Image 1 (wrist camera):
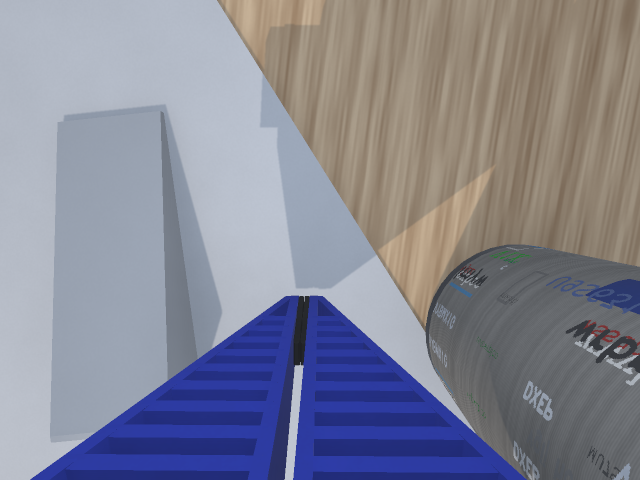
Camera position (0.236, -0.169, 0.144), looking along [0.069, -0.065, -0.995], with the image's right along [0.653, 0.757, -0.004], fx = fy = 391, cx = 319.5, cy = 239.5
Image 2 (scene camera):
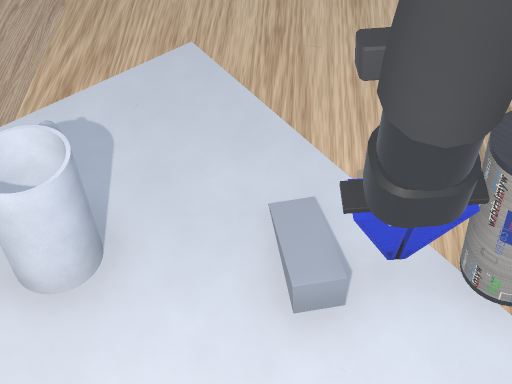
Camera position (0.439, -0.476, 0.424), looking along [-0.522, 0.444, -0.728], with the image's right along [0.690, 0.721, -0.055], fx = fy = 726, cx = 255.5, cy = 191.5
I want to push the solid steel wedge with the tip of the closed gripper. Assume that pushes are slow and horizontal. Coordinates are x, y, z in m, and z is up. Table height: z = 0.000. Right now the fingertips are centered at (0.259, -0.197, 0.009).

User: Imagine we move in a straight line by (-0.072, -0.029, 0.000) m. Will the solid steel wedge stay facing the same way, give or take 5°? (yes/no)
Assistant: no

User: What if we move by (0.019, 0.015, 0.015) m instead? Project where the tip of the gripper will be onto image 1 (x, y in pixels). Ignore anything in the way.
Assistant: (376, 332)
